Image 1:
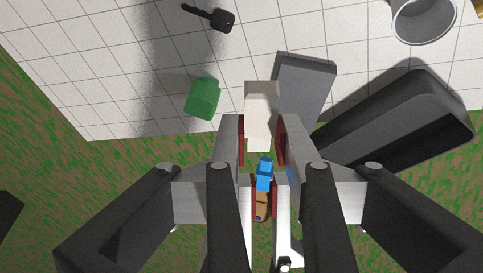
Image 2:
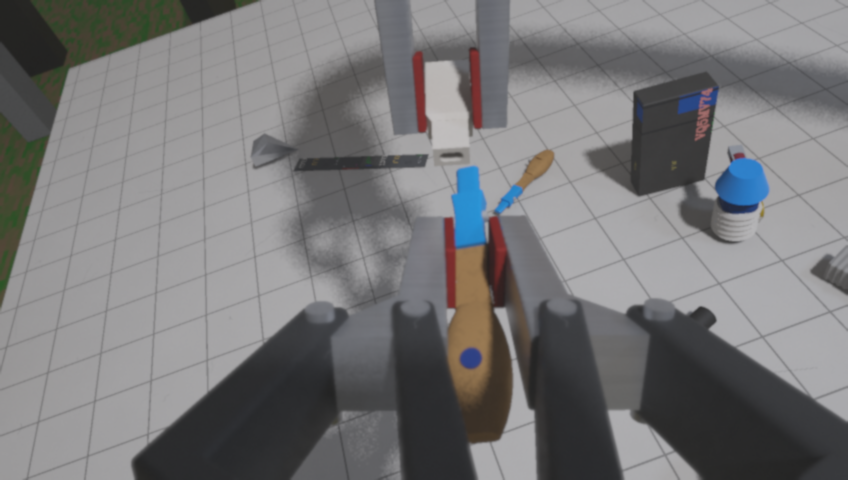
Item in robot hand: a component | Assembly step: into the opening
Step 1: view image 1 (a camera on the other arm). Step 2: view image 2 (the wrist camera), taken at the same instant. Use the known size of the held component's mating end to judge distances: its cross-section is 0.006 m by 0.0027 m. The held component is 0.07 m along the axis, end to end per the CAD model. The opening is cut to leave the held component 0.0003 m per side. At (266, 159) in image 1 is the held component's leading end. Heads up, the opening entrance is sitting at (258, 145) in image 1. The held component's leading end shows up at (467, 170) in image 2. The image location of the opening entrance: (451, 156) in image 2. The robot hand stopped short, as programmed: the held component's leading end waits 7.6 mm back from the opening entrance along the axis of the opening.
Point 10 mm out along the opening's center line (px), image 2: (452, 184)
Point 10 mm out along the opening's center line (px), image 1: (257, 157)
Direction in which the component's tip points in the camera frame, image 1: [0.01, -0.58, -0.81]
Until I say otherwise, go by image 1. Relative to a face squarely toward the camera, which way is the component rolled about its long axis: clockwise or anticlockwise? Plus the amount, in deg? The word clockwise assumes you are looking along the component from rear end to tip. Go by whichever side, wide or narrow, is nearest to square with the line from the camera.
Anticlockwise, 3°
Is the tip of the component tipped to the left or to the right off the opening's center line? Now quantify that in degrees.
Right, 1°
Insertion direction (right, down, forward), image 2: [-0.01, -0.79, 0.61]
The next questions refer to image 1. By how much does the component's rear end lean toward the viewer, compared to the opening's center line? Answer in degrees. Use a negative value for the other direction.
-1
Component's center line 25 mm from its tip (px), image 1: (262, 184)
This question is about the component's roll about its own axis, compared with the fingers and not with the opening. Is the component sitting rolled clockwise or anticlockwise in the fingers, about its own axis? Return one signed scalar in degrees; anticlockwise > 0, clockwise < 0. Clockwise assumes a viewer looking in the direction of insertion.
15
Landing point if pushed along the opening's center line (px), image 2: (466, 149)
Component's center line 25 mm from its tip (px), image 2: (471, 248)
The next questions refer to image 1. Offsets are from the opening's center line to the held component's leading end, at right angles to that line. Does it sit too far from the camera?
No.
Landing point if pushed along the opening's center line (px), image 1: (267, 149)
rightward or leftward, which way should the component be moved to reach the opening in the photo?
leftward
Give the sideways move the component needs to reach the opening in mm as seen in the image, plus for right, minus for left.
-4.2 mm
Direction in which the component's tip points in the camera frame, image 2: [0.01, -0.80, 0.60]
